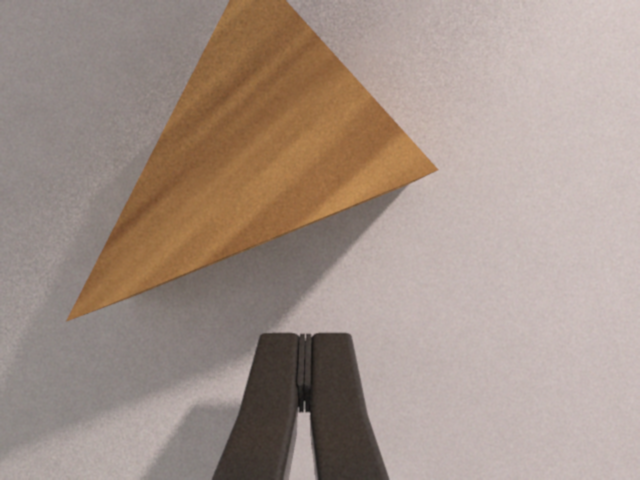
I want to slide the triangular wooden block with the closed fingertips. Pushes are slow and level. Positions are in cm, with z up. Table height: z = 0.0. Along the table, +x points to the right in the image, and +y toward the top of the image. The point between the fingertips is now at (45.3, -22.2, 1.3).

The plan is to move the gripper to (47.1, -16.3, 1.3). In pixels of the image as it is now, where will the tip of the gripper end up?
(377, 103)

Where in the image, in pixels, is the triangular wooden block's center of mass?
(261, 162)

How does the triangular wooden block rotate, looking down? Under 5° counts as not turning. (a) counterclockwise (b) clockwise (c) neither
a
